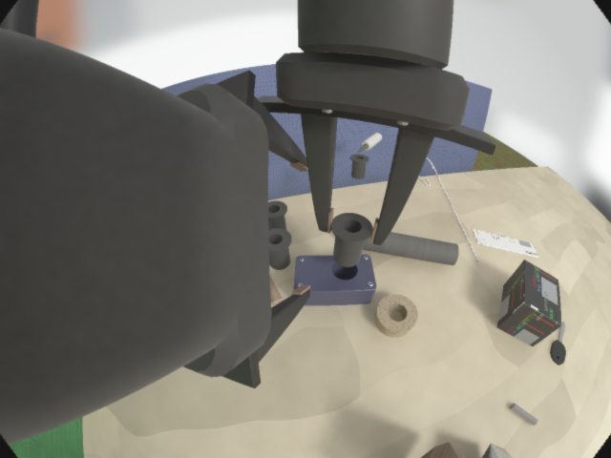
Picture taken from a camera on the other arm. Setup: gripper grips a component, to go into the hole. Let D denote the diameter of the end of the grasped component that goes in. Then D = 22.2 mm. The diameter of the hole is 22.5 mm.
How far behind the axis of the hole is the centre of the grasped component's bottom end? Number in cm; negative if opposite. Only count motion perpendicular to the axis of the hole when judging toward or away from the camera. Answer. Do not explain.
0.00
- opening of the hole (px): (344, 269)
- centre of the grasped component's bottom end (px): (346, 256)
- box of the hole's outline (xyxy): [331, 259, 357, 280]
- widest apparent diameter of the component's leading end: 27 px
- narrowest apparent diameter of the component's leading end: 21 px
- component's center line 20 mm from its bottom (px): (350, 238)
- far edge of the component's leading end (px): (347, 246)
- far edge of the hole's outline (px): (346, 259)
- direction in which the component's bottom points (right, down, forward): [0.01, 0.73, 0.68]
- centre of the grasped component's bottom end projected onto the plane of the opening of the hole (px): (344, 269)
